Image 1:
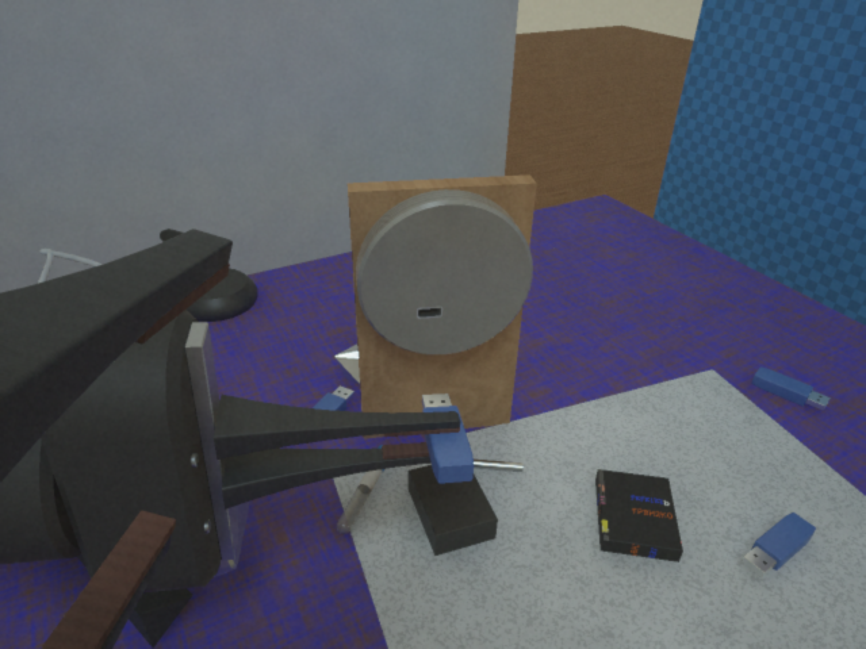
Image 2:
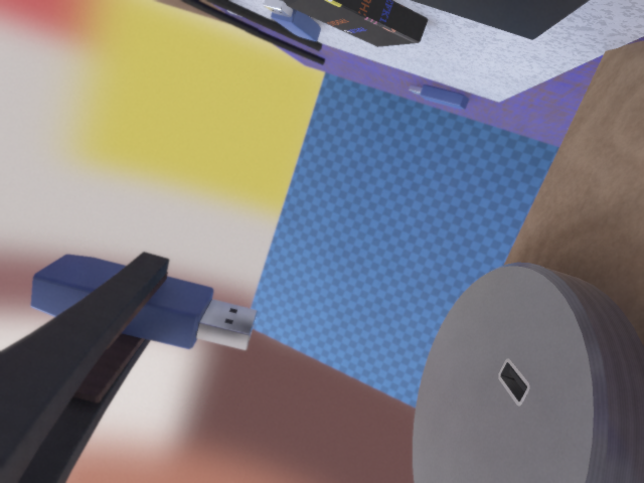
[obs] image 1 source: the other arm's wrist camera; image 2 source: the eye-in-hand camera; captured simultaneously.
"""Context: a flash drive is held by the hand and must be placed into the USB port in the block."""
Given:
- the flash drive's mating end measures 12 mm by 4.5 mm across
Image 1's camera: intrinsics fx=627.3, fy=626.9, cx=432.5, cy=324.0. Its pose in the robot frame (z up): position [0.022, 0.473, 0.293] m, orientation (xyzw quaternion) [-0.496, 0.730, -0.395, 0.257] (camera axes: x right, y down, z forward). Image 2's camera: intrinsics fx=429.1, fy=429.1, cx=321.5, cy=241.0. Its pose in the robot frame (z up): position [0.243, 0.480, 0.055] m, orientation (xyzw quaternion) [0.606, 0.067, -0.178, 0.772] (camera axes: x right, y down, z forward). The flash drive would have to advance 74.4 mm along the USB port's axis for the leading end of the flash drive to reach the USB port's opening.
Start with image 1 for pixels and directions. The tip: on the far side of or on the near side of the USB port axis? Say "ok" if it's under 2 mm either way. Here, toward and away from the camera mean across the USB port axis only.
near side
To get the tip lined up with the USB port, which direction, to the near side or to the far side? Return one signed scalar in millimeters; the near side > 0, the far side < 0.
-4.2
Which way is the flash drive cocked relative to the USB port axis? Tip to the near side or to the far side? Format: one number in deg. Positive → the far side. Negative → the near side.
+3
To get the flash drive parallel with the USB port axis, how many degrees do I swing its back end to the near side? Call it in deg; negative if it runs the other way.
-3
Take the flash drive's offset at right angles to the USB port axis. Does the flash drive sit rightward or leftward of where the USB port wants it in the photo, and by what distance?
Leftward, 8.8 mm
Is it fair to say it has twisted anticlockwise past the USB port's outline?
No
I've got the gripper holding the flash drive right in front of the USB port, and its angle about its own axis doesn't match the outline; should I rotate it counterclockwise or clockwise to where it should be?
Rotate it 3° counterclockwise.
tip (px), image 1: (434, 397)
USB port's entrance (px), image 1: (429, 312)
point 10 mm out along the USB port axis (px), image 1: (432, 322)
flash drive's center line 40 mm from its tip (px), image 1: (451, 458)
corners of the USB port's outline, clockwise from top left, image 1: (418, 309), (441, 307), (440, 315), (418, 317)
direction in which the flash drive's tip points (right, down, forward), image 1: [-0.17, -0.51, 0.84]
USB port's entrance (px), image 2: (513, 381)
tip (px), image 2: (252, 329)
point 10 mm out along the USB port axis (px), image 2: (481, 371)
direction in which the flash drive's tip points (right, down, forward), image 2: [0.96, 0.26, 0.09]
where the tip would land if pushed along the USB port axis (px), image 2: (525, 409)
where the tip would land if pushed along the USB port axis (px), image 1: (412, 310)
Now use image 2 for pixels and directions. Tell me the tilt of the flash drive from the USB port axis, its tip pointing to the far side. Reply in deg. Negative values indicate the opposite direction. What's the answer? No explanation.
-1
